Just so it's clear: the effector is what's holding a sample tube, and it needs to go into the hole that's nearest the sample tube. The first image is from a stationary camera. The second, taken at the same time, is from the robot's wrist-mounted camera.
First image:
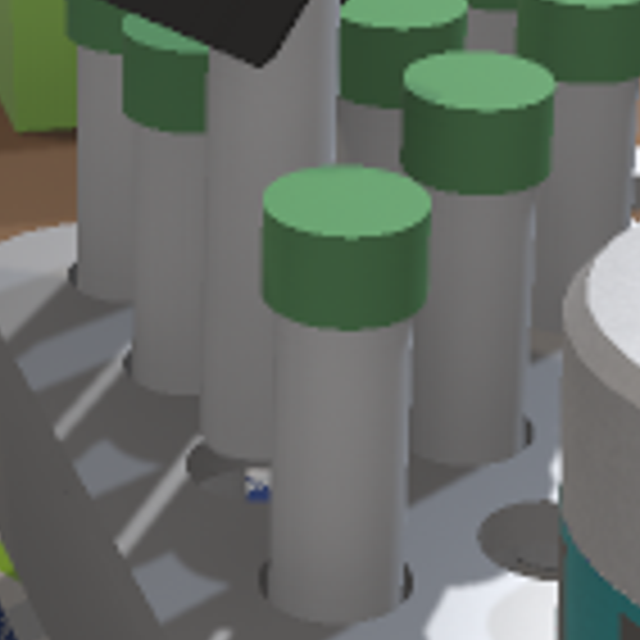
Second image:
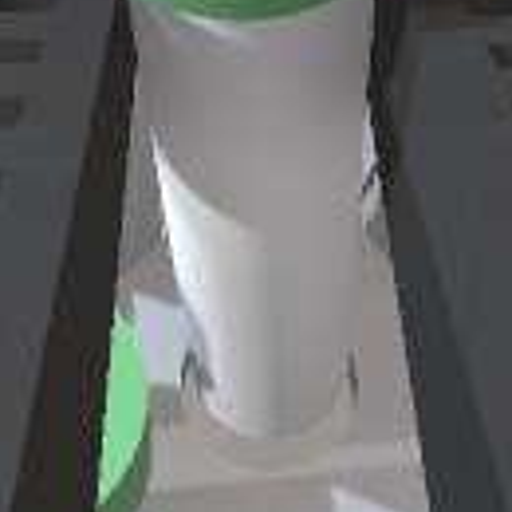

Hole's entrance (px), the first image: (258, 463)
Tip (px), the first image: (262, 440)
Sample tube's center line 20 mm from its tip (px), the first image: (266, 280)
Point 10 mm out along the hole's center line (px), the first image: (260, 387)
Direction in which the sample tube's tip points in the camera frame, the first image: [-0.03, 0.97, 0.26]
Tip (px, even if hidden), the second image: (270, 363)
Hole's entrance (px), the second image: (269, 381)
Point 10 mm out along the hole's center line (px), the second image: (273, 339)
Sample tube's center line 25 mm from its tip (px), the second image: (264, 249)
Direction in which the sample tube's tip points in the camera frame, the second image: [0.04, 0.61, 0.79]
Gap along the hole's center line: 3.2 mm
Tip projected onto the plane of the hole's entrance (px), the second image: (268, 376)
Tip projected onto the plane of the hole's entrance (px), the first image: (262, 464)

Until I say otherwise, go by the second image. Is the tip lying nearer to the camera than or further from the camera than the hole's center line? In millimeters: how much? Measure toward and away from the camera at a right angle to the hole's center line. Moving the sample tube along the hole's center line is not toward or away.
0.4 mm further

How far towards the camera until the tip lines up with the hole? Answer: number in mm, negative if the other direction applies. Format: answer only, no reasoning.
0.4

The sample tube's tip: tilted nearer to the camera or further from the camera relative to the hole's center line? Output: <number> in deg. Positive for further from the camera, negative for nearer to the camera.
2

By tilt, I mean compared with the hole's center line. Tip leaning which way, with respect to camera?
Away from the camera.
